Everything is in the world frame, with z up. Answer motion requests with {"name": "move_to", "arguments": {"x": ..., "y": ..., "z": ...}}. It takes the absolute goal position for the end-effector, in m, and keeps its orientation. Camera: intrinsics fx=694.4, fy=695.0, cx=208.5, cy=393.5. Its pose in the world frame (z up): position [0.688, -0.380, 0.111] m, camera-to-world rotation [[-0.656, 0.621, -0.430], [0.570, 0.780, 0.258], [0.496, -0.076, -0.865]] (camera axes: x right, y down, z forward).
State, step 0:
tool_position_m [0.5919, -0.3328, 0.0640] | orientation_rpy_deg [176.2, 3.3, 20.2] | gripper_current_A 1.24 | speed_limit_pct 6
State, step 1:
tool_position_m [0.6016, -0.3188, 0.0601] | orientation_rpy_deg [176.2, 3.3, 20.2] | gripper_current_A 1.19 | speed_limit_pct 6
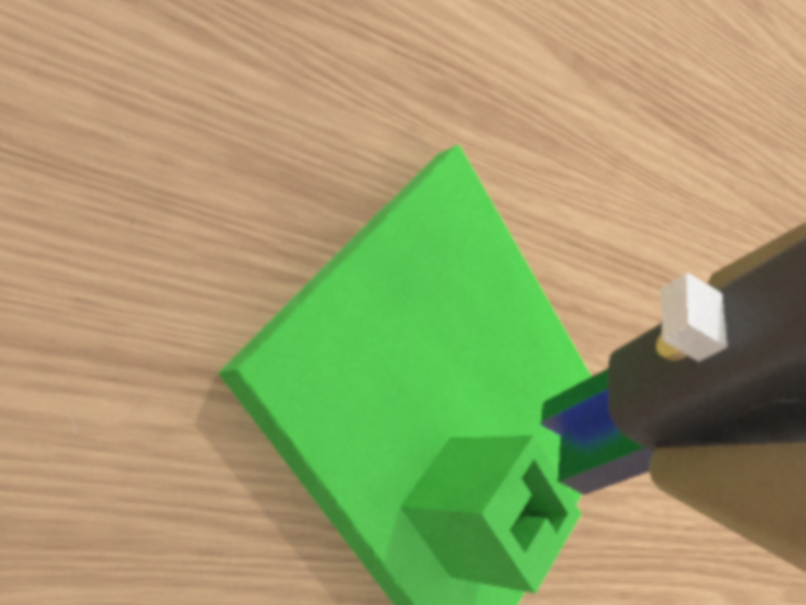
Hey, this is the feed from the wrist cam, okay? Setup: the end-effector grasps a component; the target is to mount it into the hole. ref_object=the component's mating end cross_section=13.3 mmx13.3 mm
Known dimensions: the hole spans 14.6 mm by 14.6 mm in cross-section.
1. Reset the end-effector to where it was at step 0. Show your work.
Now at [0.6016, -0.3188, 0.0601]
Move by [-0.0097, -0.0140, 0.0039]
x: 0.6016 - 0.0097 = 0.5919
y: -0.3188 - 0.0140 = -0.3328
z: 0.0601 + 0.0039 = 0.0640
Final answer: {"name": "move_to", "arguments": {"x": 0.5919, "y": -0.3328, "z": 0.0640}}
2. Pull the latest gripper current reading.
1.19 A
